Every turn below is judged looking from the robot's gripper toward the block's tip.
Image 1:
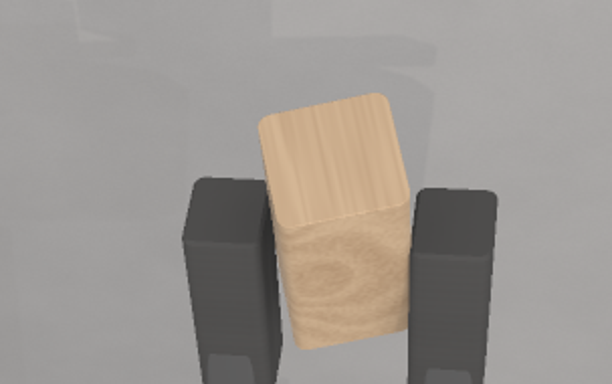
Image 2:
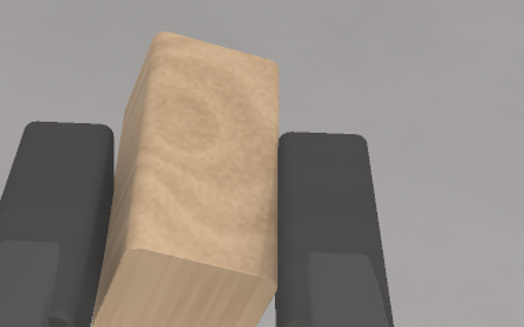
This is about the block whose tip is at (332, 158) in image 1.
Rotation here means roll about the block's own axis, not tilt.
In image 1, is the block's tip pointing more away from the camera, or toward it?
toward

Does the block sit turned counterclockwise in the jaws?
no
